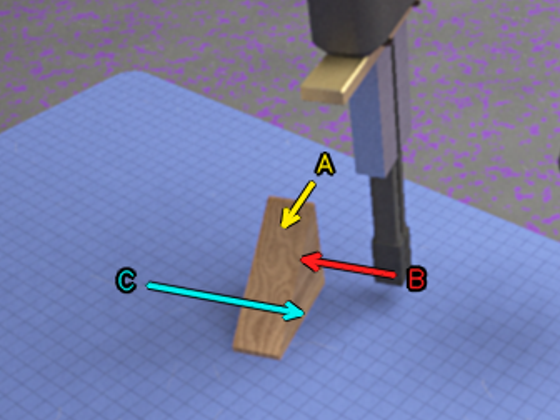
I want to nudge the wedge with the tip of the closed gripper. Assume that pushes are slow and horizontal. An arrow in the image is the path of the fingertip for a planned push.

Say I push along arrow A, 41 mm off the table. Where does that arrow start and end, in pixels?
From (312, 183) to (284, 224)

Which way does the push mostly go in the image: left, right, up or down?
down

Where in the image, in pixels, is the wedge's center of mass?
(283, 277)

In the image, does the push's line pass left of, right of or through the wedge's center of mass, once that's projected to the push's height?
Through it

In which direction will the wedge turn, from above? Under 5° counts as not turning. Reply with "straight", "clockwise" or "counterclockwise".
straight
